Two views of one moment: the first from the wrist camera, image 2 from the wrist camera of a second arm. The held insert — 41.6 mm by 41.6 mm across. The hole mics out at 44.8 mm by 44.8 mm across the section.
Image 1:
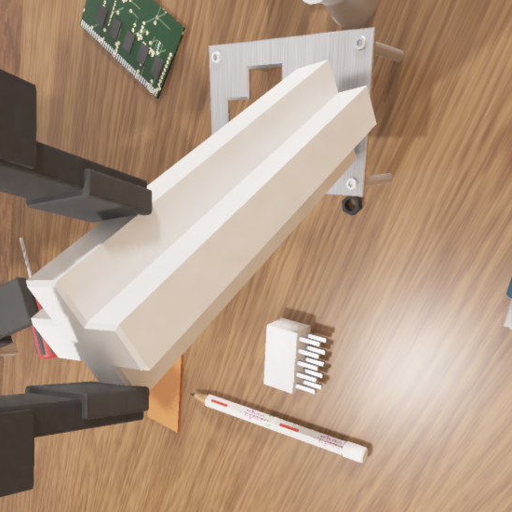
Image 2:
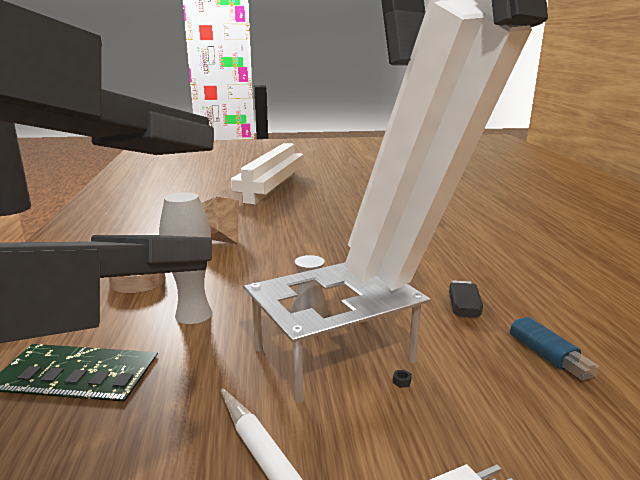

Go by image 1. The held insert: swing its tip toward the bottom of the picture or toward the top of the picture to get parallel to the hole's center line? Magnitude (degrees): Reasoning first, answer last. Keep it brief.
Tip at x=329, y=114
50 mm back along its center line: x=271, y=168
If it were straight, that would be at x=264, y=109
The difference has a component of 59.4 px toward the bottom of the picture
At about 2.93 px/mm, that's 59.4 / 2.93 = 20.3 mm
Its tail end leans asin(20.3 / 50) = 24° that way, so its tip points toward the top of the picture
So: down, 24 degrees
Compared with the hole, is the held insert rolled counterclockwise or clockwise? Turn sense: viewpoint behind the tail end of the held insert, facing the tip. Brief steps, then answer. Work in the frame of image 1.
Across its tip, its midline runs from x=314, y=66 to x=342, y=157
Matched to the hole, that would run from x=322, y=64 to x=335, y=158
So it's rolled about 10° counterclockwise
So: counterclockwise
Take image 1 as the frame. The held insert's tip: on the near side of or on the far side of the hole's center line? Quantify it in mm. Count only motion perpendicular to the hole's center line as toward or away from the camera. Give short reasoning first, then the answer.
Image 1: tip at x=329, y=114, hole at x=263, y=119
Image 2: tip at x=377, y=264, hole at x=319, y=296
Let g be the gap along the axis, d the offset away from image 1's camera, and s the offset downward in image 1
s ≈ -3.9 mm
In image 1 it looks -27.9 mm out along the axis: 0.56 g + 0.83 d + 0.01 s = -27.9
In image 2 it looks 19.1 mm out along the axis: 0.88 g - 0.2 d - 0.42 s = 19.1
Solving: g = 10.6 mm, d = -40.7 mm
So: near side, 40.7 mm
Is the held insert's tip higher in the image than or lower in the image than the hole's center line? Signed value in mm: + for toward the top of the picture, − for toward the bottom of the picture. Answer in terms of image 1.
3.9
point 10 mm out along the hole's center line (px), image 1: x=252, y=118
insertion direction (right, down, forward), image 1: [0.56, -0.31, 0.77]
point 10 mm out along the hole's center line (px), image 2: x=319, y=280
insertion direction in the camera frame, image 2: [0.00, 0.92, 0.38]
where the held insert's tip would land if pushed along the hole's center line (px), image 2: x=377, y=280
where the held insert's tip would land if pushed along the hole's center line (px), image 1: x=340, y=115
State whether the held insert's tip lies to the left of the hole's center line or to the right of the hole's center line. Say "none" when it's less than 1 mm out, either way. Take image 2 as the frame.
right
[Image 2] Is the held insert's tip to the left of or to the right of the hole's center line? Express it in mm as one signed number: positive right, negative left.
33.9
